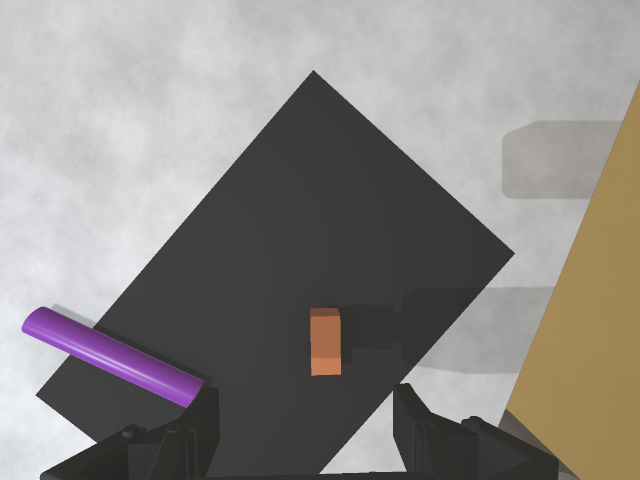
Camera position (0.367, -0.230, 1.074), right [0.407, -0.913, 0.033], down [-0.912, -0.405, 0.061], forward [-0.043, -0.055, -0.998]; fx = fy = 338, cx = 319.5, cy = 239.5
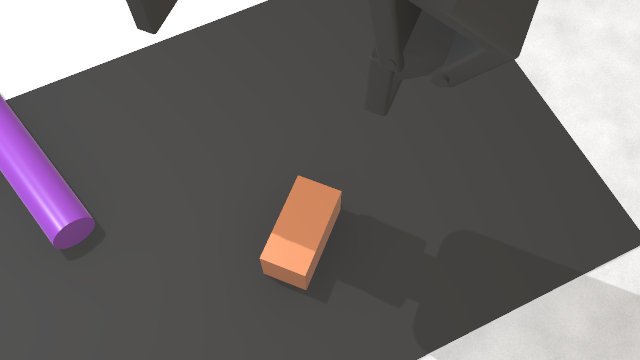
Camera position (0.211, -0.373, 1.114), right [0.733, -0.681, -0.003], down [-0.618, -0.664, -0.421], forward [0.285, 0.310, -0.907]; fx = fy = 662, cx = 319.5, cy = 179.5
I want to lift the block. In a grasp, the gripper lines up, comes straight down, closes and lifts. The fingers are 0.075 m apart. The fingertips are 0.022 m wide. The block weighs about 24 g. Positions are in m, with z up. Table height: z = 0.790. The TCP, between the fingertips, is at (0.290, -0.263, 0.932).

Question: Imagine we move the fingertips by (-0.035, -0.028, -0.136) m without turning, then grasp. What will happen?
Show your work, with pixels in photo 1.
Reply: Open fingertips: (276, 370) and (365, 368)
Their height above the table: 0.006 m
Way in: clear.
The fingers overlap it by 0.019 m from their tips.
Width at the pads: 0.022 m
Once gripped, the pads press on it head-on.
Weight: about 24 g
Center of mass: (324, 340), 0.022 m horizontally from the middle of where it's gripped
The pads can hold that.
Answer: It's held firmly, and lifts cleanly.
